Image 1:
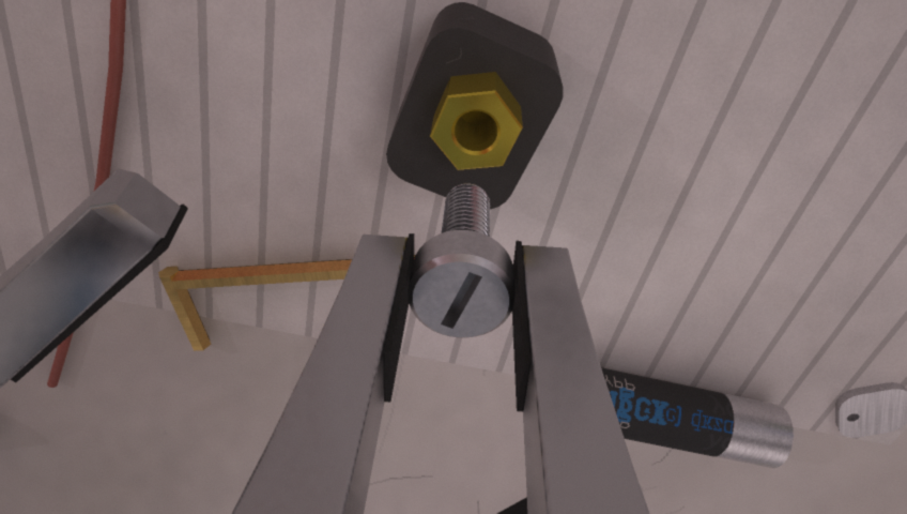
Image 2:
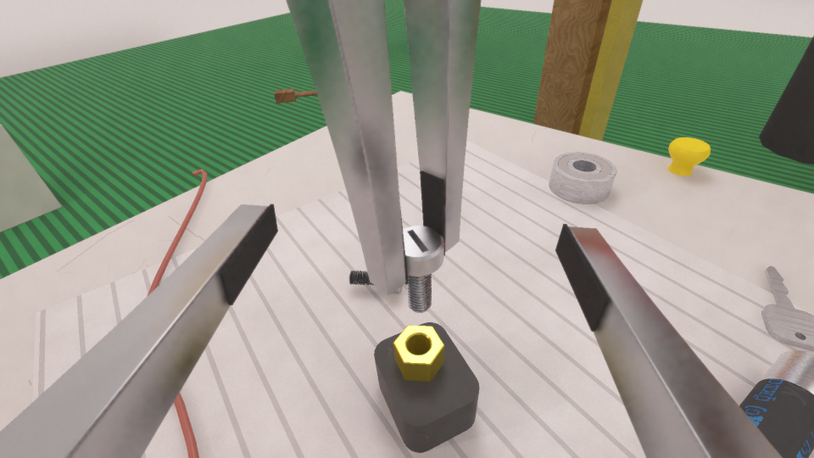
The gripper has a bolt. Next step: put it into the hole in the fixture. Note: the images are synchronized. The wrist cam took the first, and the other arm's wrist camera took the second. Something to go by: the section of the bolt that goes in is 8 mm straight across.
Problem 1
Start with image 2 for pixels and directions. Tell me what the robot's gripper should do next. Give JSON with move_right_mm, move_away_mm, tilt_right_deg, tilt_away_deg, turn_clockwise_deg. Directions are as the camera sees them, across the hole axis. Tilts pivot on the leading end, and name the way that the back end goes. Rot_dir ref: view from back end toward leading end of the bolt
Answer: {"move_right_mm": -1.0, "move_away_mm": 2.1, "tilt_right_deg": 0, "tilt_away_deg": 0, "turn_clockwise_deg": 0}
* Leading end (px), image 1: [467, 202]
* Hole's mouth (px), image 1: [475, 132]
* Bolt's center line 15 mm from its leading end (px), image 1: [464, 250]
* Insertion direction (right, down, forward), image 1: [0.05, -0.57, 0.82]
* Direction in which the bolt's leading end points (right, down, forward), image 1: [0.05, -0.57, 0.82]
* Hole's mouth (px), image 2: [418, 343]
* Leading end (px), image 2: [419, 304]
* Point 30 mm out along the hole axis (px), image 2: [416, 289]
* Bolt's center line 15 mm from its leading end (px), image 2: [418, 272]
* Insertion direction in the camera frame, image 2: [0.04, 0.78, 0.62]
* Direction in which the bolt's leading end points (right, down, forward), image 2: [0.04, 0.78, 0.62]
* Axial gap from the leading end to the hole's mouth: 25 mm
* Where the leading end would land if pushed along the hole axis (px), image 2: [421, 348]
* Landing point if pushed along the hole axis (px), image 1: [471, 142]
